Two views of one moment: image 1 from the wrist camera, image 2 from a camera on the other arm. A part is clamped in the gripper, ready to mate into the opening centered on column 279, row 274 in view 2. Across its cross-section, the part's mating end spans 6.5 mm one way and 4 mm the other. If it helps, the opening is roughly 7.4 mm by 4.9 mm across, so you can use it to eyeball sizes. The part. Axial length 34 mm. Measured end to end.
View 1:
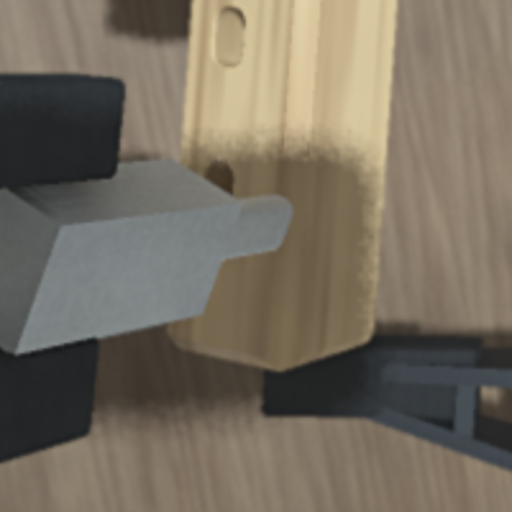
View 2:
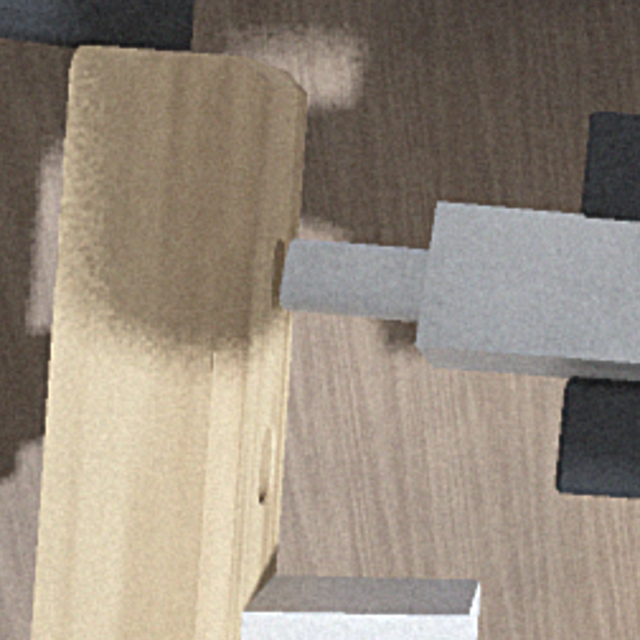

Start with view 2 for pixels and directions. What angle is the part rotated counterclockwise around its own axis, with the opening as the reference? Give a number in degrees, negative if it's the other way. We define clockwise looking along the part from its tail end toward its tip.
-18
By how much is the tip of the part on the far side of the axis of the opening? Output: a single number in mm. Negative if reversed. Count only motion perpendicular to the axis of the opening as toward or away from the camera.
-14.2
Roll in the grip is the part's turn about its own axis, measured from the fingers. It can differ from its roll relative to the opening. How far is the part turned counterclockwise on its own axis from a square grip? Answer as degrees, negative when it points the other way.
-18
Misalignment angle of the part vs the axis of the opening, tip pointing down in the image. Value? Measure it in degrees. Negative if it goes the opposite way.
-2
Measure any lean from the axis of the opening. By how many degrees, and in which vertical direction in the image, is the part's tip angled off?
2° up
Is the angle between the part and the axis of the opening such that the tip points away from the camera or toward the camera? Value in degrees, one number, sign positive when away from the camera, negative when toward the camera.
1
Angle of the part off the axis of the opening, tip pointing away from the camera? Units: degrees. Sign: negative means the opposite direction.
1
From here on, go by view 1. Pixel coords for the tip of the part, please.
(275, 222)
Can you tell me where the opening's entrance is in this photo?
(216, 191)
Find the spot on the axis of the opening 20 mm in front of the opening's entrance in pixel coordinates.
(69, 212)
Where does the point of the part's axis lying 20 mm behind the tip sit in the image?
(129, 244)
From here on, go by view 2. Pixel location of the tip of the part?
(289, 274)
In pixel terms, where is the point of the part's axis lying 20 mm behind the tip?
(515, 293)
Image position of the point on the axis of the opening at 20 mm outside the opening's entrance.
(482, 285)
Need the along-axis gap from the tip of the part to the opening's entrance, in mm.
4.4 mm
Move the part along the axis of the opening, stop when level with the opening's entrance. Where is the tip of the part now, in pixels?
(237, 272)
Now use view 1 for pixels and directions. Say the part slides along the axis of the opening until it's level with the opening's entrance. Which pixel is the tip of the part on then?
(303, 217)
